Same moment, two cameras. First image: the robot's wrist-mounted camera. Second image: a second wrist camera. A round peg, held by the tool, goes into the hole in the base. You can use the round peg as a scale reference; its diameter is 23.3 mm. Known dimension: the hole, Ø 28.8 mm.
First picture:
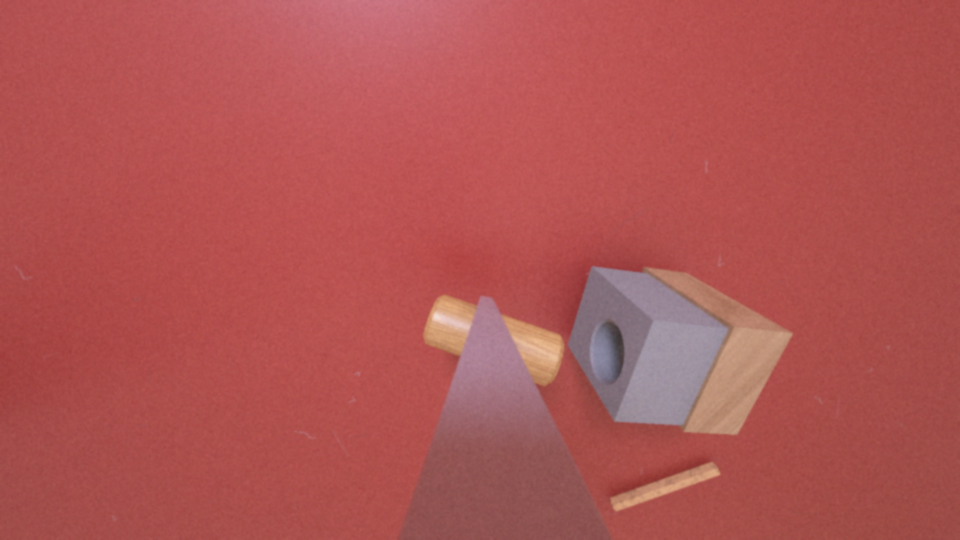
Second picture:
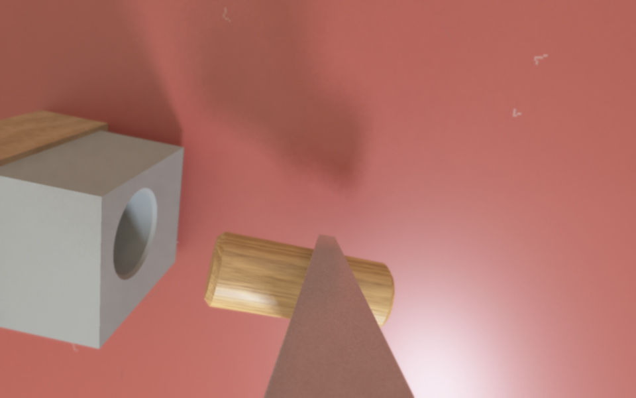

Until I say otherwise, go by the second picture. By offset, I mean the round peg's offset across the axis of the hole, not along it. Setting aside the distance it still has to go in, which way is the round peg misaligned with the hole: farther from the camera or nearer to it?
Nearer
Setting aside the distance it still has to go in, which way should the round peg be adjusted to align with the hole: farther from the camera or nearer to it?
Farther
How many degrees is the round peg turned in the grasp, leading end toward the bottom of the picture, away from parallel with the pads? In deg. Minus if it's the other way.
-7
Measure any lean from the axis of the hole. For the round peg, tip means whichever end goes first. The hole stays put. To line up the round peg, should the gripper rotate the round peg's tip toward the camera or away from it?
Rotate the tip 17° away from the camera.
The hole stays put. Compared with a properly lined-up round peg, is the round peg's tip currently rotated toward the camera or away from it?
The tip is rotated 17° toward the camera.
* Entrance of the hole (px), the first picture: x=605, y=351
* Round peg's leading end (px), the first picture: x=555, y=361
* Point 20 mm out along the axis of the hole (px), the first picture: x=566, y=347
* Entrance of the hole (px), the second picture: x=137, y=233
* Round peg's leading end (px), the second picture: x=210, y=267
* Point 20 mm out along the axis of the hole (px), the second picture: x=194, y=245
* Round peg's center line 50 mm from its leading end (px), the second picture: x=360, y=293
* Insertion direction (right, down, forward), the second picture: [-0.98, -0.20, 0.04]
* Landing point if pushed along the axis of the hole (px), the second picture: x=119, y=247
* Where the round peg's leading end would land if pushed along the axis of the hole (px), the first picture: x=616, y=366
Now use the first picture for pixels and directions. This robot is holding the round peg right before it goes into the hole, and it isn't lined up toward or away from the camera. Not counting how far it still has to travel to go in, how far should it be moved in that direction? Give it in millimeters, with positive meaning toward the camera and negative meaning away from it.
-9.6 mm
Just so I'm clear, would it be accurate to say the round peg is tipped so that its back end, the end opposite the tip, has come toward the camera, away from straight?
No
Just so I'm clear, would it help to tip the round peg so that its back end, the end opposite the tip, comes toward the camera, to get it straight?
Yes
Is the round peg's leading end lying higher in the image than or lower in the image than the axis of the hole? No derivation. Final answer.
Lower
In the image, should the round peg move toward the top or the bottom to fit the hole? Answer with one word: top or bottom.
top
